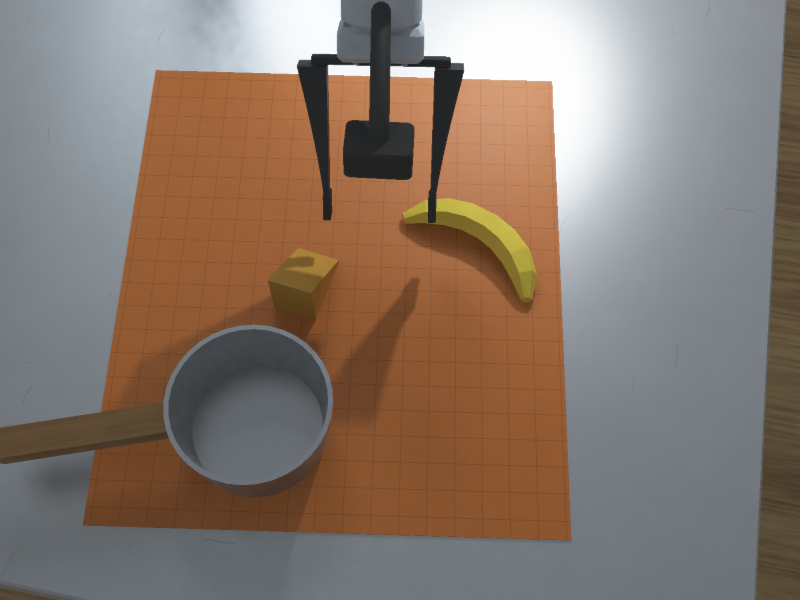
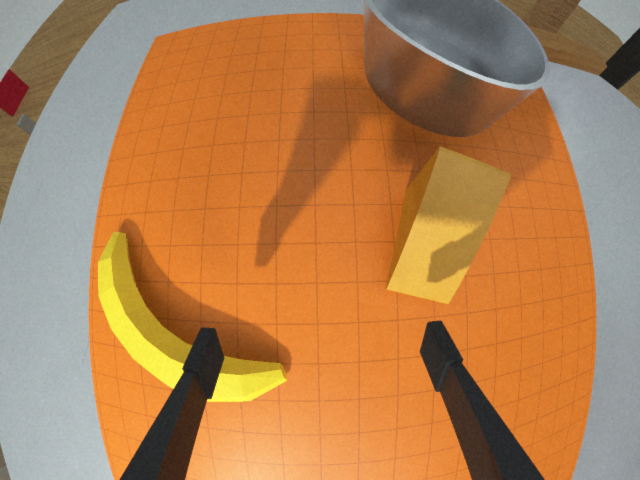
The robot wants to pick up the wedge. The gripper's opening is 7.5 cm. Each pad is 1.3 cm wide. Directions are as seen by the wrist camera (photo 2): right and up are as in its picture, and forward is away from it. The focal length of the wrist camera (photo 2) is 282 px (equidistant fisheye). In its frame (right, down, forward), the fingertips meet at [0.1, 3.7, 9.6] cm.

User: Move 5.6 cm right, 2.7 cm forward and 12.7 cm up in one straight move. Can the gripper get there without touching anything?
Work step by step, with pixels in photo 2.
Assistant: Path of the gripper's tip: [322, 344] to [428, 70]
Height above the table: 3.8 cm to 3.8 cm
After 5.7 cm, a finger hits the wedge at [478, 189].
Answer: No.
